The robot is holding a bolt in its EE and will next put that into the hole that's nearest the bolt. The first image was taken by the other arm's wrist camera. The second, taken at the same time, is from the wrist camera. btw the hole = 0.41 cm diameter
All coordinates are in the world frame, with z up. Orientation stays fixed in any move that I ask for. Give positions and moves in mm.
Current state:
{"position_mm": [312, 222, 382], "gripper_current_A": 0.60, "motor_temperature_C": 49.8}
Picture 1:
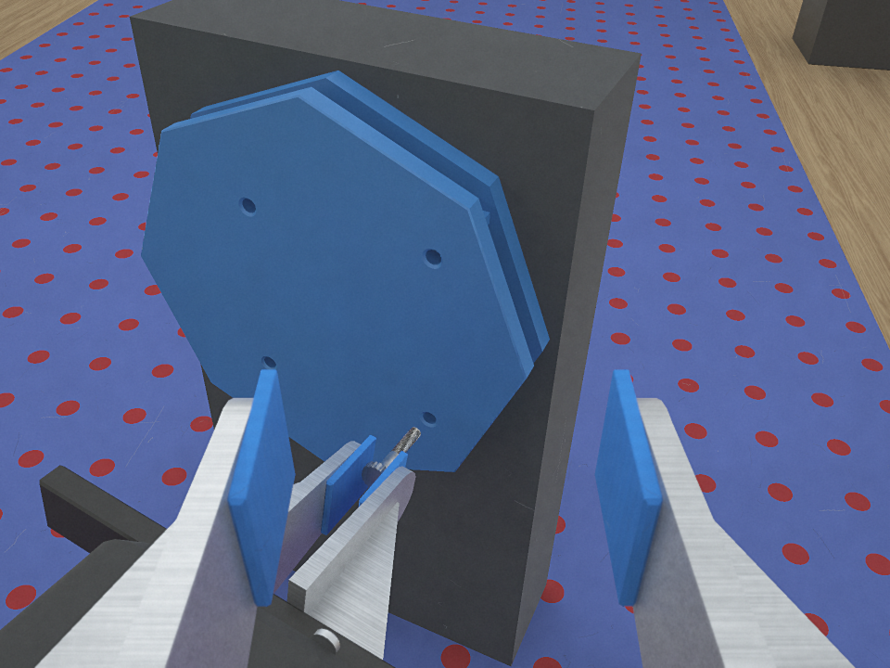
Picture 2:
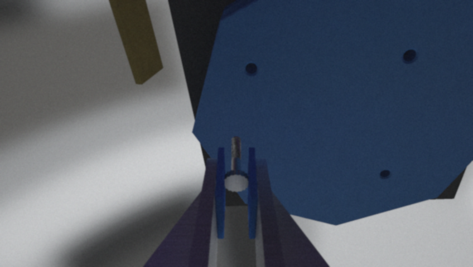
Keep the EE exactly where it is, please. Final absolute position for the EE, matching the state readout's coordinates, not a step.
[312, 222, 382]
